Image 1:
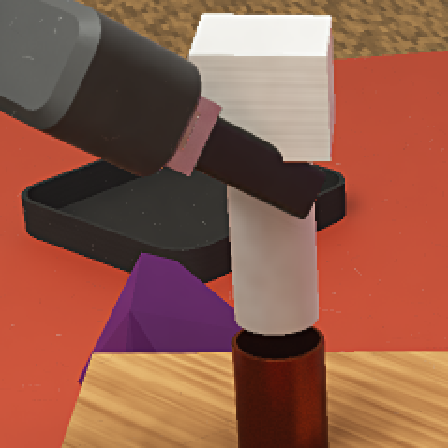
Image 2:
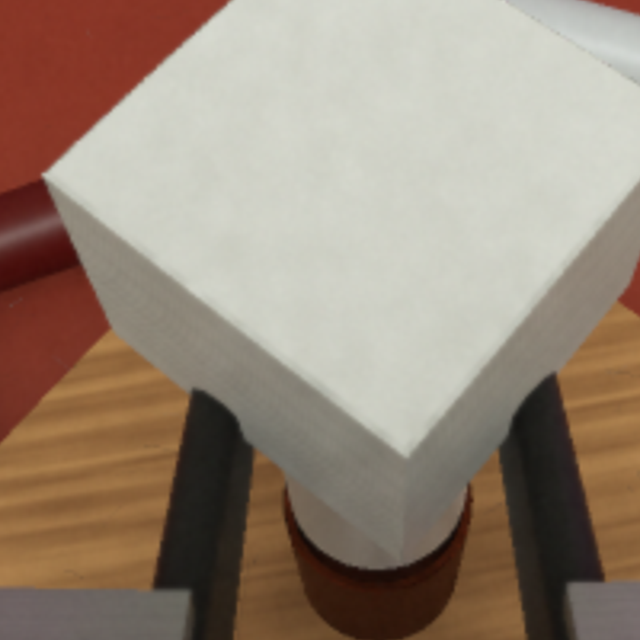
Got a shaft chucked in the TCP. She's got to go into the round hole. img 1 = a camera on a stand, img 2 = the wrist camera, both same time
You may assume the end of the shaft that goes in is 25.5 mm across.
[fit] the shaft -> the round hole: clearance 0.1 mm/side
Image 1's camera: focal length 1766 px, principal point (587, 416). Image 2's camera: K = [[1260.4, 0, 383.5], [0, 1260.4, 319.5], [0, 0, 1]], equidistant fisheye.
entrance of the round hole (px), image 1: (278, 339)
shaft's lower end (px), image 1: (277, 316)
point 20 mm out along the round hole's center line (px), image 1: (275, 280)
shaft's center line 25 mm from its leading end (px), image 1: (273, 241)
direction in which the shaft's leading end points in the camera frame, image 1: [-0.04, 0.87, 0.49]
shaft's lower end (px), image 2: (377, 483)
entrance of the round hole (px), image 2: (377, 499)
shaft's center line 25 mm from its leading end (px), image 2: (376, 422)
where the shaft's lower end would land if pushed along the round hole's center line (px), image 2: (377, 499)
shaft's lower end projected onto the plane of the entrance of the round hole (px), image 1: (278, 339)
